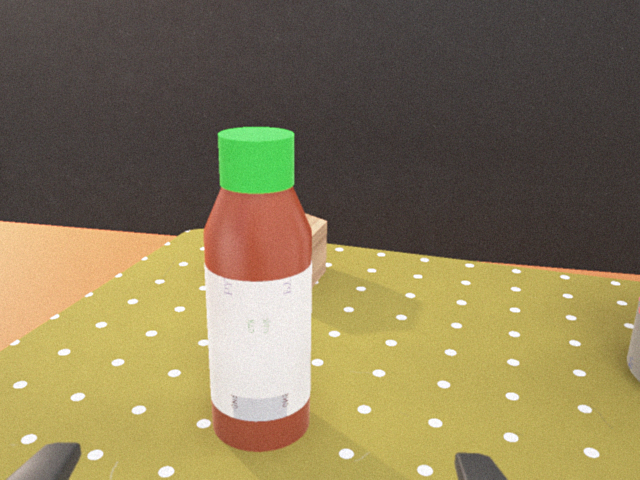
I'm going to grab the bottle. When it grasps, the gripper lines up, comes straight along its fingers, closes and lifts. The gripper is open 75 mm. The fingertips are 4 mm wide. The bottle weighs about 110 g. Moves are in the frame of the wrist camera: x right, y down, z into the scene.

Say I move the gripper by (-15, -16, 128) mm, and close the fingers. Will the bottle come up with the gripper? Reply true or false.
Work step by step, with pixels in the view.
Open fingertips: (162, 305) and (348, 309)
Their height above the table: 57 mm
Way in: clear.
The fingers overlap it by 17 mm from their tips.
Width at the pads: 40 mm
Once gripped, the pads press on it about 15° from head-on.
Weight: about 110 g
Center of mass: (259, 305)
The pads can hold that.
Answer: true
